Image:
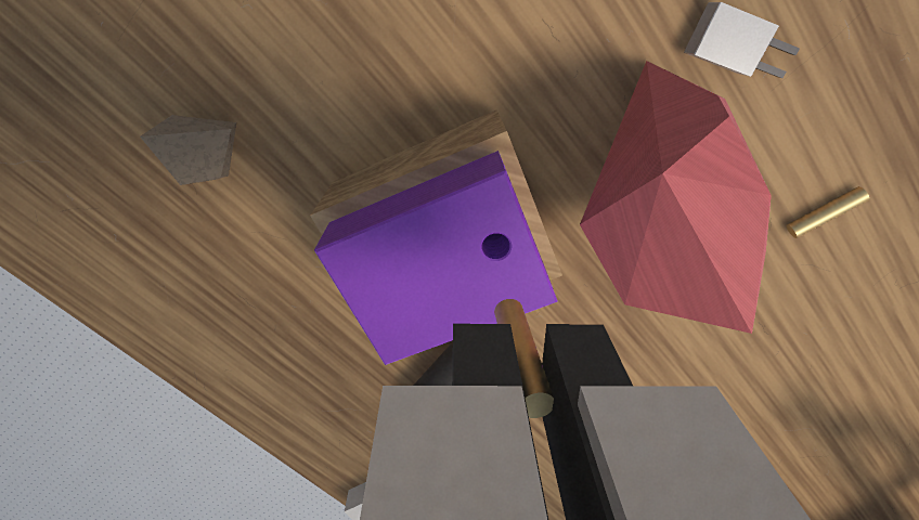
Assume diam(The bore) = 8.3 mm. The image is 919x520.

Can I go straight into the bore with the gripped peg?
Not yet. Tilt the gripped peg's tail end 4° to the left and 6° nearer to the camera, pivoting on its tip. Then guide it straight in.
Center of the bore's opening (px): [496, 247]
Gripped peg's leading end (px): [508, 310]
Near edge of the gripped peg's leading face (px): [506, 299]
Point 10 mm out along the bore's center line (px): [499, 262]
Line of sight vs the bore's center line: 25°
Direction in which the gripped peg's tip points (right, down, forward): [-0.10, -0.52, 0.85]
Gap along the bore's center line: 0.0348 m
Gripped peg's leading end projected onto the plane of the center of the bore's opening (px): [496, 247]
